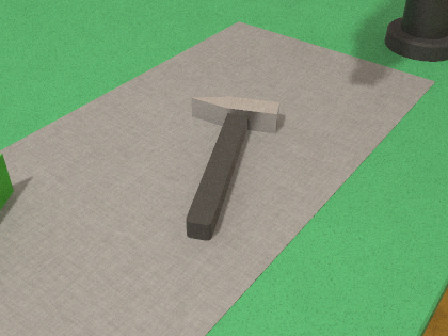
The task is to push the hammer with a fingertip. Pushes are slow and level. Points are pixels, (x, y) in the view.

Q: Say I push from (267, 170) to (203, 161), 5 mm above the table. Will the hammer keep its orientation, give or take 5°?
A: No
